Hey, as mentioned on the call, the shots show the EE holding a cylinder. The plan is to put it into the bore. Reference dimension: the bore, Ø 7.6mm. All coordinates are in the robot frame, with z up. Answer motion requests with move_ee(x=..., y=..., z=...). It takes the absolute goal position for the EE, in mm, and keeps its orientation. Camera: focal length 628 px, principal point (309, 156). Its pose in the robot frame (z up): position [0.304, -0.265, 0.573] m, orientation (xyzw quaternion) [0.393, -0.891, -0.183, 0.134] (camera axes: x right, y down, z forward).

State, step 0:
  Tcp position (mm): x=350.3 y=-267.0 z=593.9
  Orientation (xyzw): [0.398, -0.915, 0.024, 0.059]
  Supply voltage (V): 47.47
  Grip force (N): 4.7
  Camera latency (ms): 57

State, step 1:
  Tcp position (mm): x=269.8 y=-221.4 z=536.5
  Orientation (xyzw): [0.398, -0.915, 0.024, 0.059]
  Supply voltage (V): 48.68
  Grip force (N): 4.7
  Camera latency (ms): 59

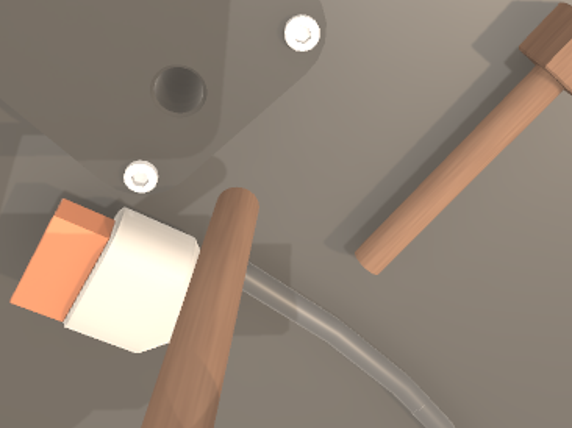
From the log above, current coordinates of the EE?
x=269.8 y=-221.4 z=536.5
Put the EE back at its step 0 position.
move_ee(x=350.3, y=-267.0, z=593.9)
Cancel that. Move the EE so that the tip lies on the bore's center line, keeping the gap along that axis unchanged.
move_ee(x=290.8, y=-228.8, z=536.5)
